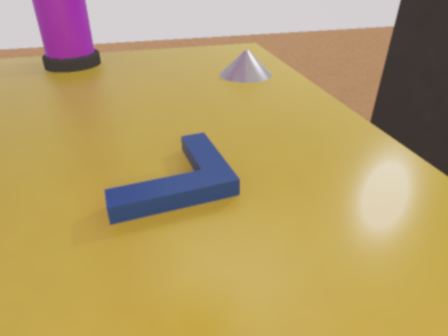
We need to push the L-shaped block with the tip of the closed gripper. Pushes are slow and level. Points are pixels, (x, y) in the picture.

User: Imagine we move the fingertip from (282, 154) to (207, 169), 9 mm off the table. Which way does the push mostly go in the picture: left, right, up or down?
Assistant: left

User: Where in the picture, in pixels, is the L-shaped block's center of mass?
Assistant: (186, 176)

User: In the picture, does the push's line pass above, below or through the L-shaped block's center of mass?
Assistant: Through it

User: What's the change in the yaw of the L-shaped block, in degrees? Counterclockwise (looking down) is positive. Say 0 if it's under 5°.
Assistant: 0
